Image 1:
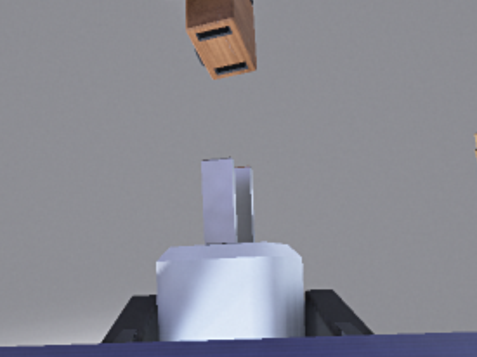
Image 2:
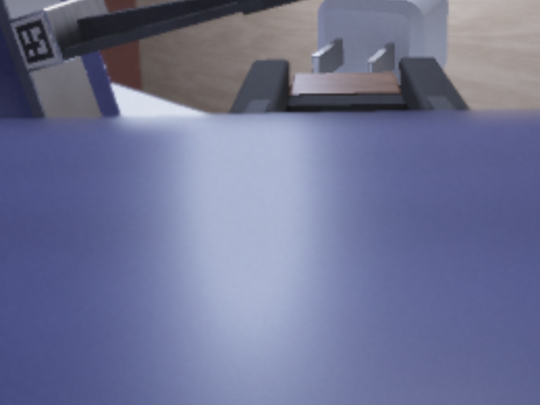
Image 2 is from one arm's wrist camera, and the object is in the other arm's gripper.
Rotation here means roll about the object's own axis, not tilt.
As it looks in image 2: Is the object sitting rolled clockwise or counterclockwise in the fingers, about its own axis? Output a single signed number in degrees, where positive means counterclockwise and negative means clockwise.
-18
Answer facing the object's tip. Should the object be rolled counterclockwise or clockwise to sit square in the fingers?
counterclockwise
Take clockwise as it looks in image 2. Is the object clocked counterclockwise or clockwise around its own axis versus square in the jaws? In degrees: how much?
18 degrees clockwise
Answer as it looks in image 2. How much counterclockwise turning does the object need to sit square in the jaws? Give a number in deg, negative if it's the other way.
18
